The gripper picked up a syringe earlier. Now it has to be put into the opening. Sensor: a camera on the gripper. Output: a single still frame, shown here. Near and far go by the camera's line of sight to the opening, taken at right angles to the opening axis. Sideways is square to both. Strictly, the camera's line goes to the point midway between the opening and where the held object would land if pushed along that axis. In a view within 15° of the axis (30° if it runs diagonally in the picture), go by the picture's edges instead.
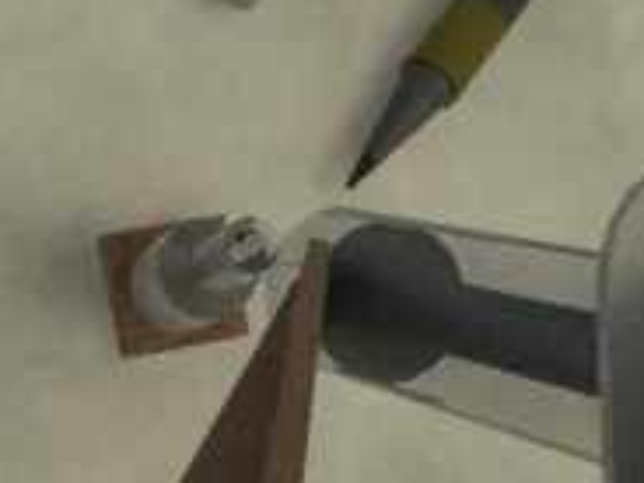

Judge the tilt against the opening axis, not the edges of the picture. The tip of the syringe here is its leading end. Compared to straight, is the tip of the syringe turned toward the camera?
Yes
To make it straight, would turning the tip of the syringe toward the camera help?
No
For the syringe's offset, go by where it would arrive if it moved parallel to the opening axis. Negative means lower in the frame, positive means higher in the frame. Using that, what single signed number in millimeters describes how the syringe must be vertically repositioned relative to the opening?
+2 mm
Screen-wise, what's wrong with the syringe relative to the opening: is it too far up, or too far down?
It's too far down on the screen.
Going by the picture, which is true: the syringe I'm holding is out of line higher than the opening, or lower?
lower
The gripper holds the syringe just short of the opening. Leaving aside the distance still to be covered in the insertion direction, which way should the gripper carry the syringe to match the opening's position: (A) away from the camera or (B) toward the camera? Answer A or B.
A
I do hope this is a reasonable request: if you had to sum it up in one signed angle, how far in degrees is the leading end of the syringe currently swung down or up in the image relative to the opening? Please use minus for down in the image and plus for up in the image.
+20°
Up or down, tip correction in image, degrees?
Down 20°
